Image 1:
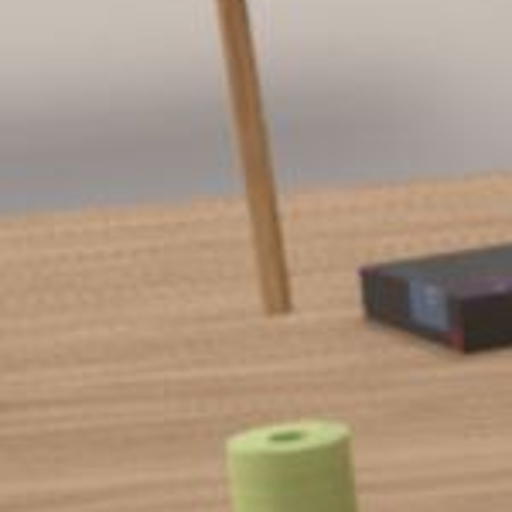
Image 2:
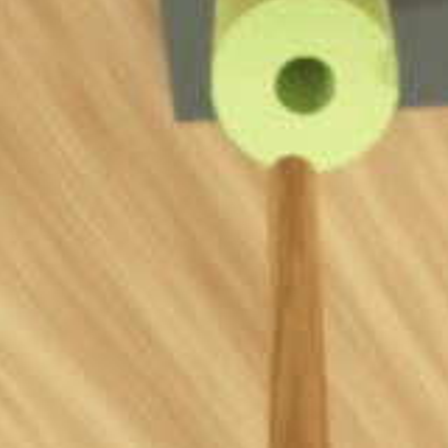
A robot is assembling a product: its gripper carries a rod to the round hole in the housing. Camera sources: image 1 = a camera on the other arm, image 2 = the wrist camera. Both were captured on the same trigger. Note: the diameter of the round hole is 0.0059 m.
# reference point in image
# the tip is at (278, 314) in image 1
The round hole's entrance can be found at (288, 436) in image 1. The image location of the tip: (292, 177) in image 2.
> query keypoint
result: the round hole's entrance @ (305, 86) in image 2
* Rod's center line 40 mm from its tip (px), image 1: (233, 22)
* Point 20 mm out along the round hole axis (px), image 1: (270, 297)
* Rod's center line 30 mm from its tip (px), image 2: (297, 396)
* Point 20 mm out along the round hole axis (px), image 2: (310, 190)
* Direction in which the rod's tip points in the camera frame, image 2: [-0.02, -0.71, 0.70]
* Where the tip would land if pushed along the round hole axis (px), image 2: (289, 87)
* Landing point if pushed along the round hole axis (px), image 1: (293, 434)

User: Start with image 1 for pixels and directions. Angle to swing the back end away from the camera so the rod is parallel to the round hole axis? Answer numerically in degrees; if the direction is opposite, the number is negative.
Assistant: -1

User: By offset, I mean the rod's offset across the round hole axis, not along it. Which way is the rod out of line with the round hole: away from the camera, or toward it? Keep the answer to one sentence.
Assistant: It is out of line away from the camera.

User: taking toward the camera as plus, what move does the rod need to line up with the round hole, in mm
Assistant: +1.3 mm

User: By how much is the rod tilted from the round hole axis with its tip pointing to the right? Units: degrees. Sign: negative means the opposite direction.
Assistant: 2
